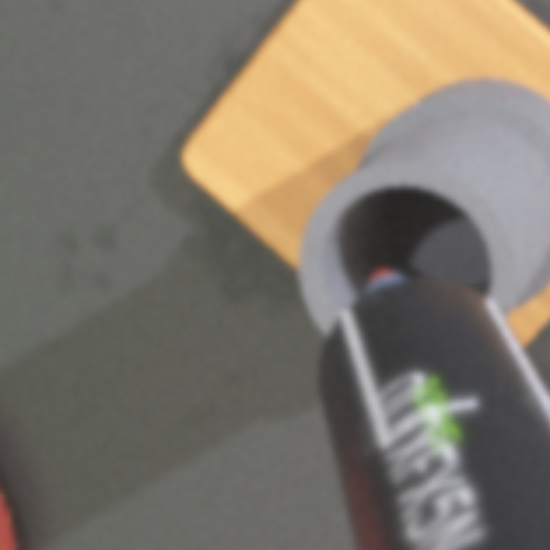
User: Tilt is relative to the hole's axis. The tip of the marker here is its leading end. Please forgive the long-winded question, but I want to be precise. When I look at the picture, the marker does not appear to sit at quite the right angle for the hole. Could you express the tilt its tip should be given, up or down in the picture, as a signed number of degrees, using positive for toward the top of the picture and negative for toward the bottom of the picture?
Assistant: -2.8°
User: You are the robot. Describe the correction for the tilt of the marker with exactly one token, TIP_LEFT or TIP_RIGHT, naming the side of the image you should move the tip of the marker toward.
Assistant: TIP_RIGHT
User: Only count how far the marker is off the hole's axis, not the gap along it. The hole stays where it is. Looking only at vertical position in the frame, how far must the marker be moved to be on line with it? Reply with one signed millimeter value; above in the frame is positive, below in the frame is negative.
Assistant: -1.4 mm
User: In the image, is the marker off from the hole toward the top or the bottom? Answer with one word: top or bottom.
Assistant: top
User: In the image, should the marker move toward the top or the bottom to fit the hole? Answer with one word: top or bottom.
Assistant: bottom
